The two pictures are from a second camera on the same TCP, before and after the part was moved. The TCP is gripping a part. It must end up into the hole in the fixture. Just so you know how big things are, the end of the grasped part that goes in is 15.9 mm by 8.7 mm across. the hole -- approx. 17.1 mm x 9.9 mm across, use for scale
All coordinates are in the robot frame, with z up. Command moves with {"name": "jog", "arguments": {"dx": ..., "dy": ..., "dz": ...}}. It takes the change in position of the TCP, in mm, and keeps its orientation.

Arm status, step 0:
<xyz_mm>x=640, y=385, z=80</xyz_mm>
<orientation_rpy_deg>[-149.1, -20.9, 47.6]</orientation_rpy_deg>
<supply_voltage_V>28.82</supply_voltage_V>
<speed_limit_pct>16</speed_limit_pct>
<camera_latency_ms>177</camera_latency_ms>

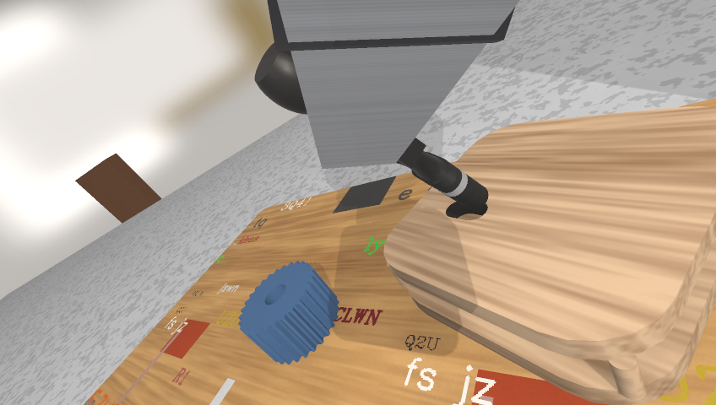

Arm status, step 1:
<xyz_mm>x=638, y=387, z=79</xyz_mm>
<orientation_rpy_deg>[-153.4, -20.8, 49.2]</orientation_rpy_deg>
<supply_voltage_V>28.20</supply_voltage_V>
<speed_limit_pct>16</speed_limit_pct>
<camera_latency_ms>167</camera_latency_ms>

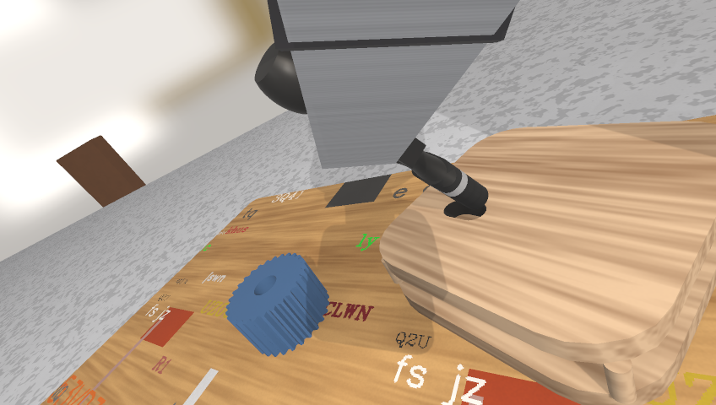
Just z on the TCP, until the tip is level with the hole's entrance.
{"name": "jog", "arguments": {"dx": 0, "dy": 0, "dz": -8}}
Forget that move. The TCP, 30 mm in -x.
{"name": "jog", "arguments": {"dx": -30, "dy": 0, "dz": 0}}
